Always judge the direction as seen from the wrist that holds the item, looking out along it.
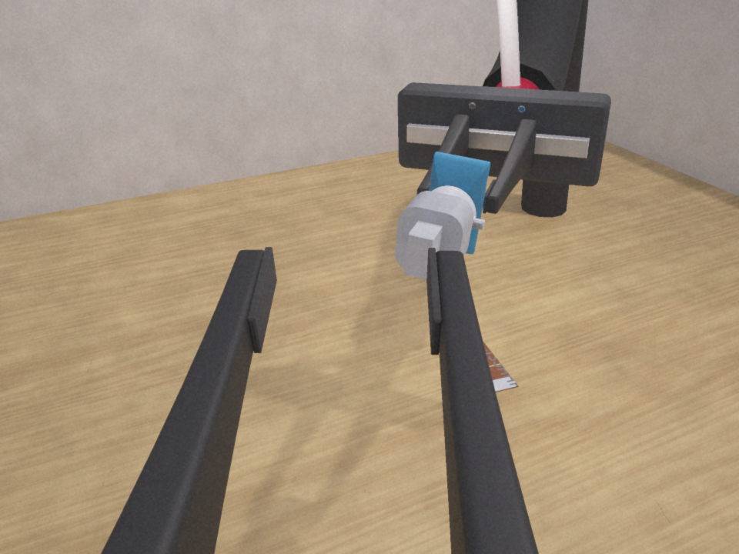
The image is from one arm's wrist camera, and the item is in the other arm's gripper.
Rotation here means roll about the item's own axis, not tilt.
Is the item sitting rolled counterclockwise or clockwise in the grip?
Counterclockwise
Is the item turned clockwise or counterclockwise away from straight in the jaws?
Counterclockwise
